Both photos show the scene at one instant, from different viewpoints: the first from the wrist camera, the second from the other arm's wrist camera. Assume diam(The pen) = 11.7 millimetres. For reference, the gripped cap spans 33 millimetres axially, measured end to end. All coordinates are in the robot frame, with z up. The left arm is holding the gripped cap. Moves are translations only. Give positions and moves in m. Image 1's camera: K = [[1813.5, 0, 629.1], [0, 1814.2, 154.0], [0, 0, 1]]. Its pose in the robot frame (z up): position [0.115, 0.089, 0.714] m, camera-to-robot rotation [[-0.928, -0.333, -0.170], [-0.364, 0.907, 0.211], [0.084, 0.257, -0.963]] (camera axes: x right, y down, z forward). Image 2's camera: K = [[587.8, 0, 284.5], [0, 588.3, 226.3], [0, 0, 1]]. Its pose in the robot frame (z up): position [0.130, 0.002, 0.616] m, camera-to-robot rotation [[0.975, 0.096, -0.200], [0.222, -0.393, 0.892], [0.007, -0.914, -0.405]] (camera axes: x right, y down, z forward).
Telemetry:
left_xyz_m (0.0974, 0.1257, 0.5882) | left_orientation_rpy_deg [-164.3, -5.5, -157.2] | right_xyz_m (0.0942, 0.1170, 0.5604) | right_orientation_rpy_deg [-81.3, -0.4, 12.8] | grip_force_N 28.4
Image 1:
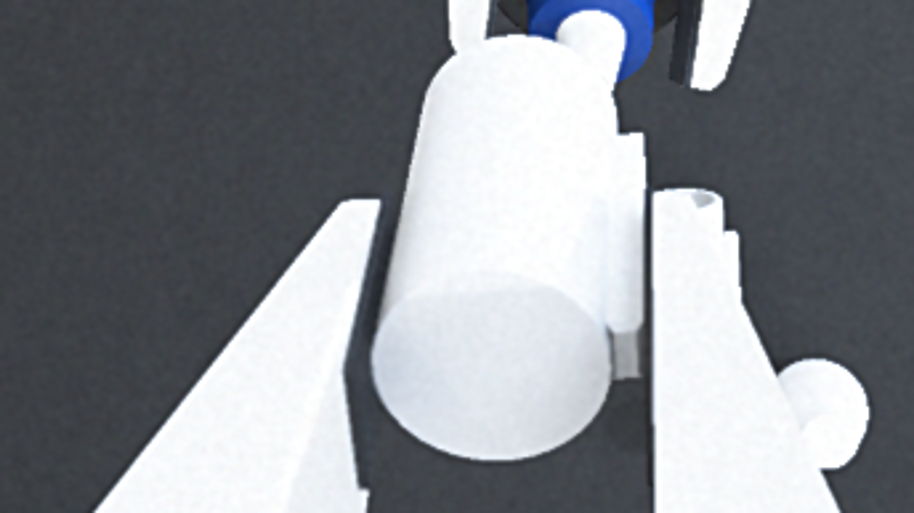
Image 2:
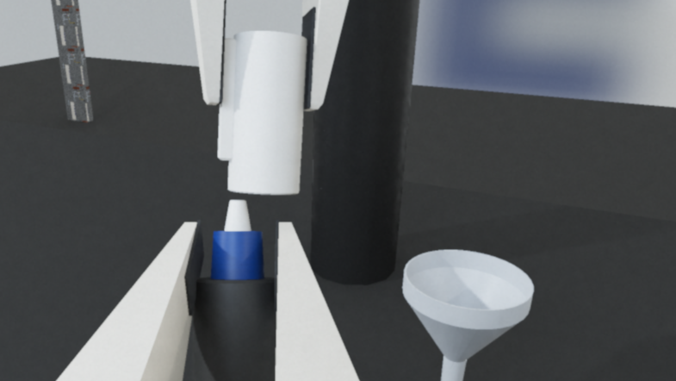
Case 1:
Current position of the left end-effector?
(0.0974, 0.1257, 0.5882)
